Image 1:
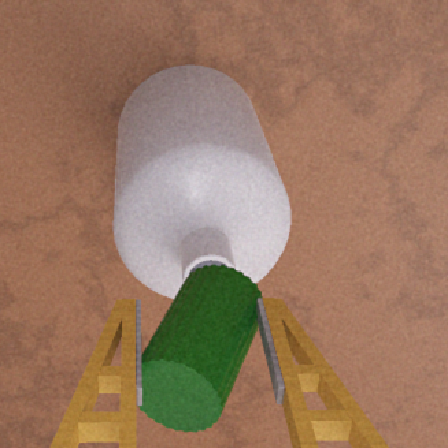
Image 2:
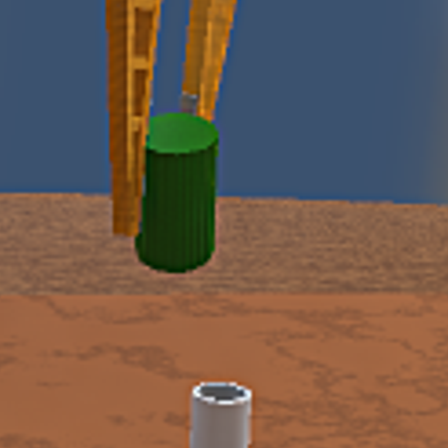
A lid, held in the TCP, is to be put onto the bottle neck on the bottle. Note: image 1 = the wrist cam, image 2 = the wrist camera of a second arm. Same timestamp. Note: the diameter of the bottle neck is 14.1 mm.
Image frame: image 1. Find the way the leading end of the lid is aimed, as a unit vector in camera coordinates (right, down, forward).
[0.37, -0.61, 0.70]
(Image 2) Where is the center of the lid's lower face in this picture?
(175, 250)
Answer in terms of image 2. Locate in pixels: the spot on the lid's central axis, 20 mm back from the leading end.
(175, 174)
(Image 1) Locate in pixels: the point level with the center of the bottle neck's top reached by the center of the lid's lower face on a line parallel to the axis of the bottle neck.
(210, 230)
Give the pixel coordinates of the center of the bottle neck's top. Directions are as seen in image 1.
(210, 279)
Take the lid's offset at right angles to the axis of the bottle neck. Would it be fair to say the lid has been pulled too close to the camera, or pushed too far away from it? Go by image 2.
pushed
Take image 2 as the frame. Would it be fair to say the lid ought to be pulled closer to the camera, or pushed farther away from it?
pulled
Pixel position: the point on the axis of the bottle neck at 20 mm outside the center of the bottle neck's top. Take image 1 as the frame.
(217, 322)
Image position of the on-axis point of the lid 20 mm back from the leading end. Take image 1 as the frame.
(192, 360)
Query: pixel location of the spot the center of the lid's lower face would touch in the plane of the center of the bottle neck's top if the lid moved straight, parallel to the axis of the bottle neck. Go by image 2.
(167, 382)
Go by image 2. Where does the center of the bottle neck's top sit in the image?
(221, 392)
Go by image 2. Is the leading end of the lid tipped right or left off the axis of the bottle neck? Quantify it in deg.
3 degrees right
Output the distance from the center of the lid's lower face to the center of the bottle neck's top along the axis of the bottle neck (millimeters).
31.9
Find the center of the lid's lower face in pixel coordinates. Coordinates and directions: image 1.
(222, 299)
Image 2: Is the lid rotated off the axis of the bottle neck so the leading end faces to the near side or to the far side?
far side
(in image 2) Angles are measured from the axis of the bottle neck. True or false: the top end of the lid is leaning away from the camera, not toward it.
False
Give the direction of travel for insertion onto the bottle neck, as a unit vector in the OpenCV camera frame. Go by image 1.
[0.00, -0.56, 0.83]
